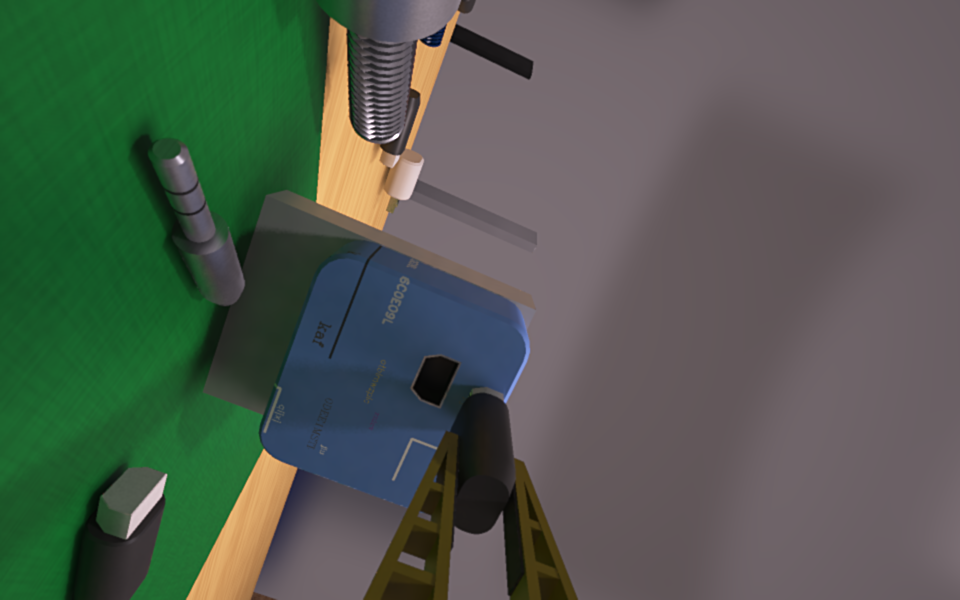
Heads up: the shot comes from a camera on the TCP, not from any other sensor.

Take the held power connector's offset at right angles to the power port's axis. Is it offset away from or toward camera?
Away
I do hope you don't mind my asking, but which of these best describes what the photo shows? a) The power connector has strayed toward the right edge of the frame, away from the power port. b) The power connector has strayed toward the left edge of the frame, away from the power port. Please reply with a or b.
a
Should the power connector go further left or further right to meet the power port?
left
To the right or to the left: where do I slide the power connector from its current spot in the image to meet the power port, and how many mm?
To the left, 14.7 mm
